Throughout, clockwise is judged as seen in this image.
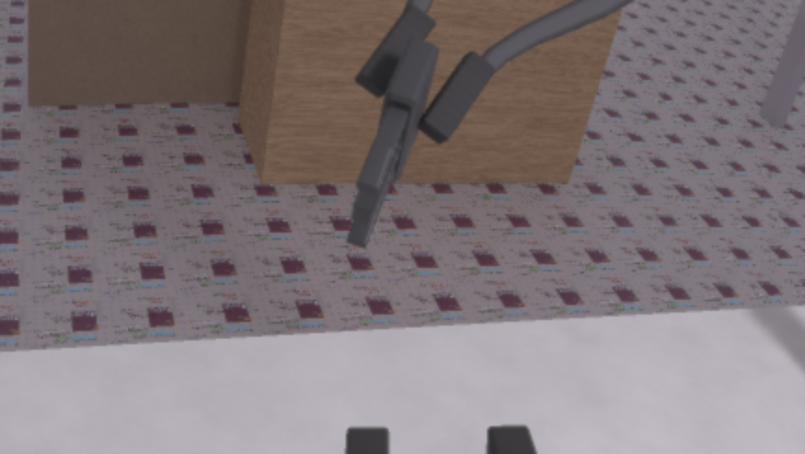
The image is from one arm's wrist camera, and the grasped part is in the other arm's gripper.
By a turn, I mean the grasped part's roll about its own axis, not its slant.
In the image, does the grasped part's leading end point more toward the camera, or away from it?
toward
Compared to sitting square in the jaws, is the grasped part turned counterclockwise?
yes
